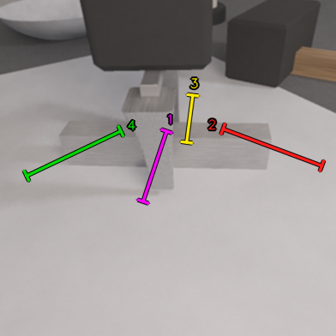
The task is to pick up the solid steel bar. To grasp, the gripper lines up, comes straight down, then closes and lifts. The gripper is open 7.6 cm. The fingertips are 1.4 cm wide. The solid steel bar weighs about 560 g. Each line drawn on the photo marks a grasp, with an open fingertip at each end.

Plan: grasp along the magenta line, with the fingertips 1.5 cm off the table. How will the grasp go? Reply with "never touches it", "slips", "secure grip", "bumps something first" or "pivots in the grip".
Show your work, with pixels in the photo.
Open fingertips: [143, 201] and [166, 131]
Way in: clear.
The fingers overlap it by 1.0 cm from their tips.
Width at the pads: 2.0 cm
Once gripped, the pads press on it head-on.
Weight: about 560 g
Center of mass: [166, 144], 0.2 cm horizontally from the middle of where it's gripped
The pads can hold that.
Answer: secure grip
